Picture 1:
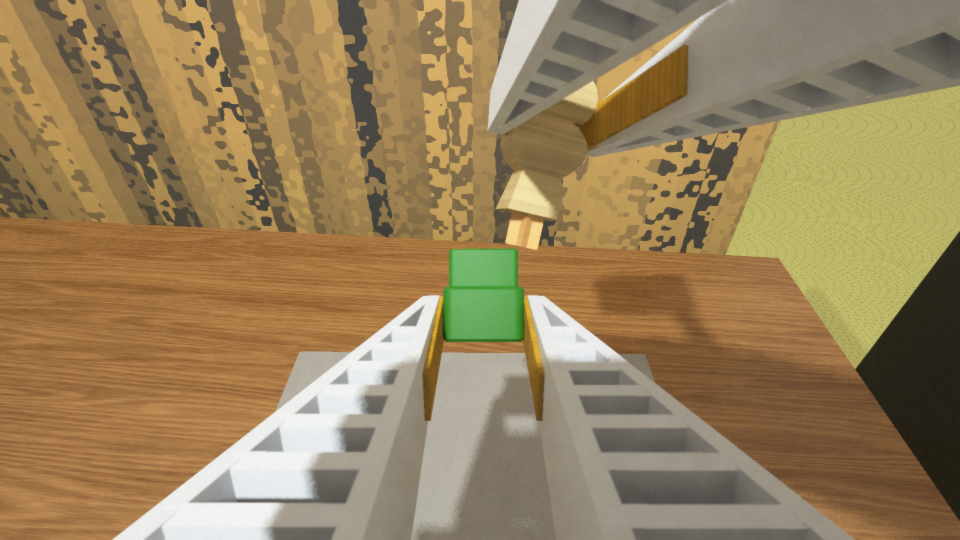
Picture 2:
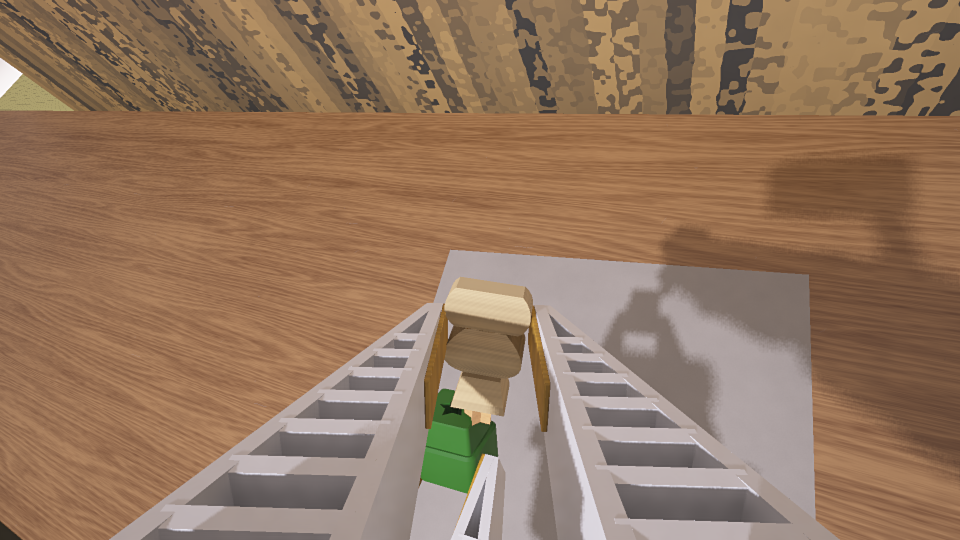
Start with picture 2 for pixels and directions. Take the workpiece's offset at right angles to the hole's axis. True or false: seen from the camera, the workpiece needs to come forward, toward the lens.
False

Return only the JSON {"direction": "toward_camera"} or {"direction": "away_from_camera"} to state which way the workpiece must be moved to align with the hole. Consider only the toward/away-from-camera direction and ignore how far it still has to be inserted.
{"direction": "away_from_camera"}

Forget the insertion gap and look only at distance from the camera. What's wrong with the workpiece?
Too close to the camera.

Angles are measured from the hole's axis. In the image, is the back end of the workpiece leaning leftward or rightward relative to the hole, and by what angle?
Rightward, 7°

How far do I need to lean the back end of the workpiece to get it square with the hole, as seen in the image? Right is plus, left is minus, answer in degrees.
-7°

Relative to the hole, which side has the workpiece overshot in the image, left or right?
Right

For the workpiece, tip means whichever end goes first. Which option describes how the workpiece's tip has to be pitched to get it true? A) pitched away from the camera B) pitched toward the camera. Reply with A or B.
B

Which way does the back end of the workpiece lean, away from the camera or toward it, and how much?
Toward the camera, 13 degrees.

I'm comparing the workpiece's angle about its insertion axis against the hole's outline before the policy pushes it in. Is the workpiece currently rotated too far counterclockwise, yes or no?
Yes.

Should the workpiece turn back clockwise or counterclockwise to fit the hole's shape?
clockwise

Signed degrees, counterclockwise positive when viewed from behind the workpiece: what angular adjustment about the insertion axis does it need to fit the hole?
-14
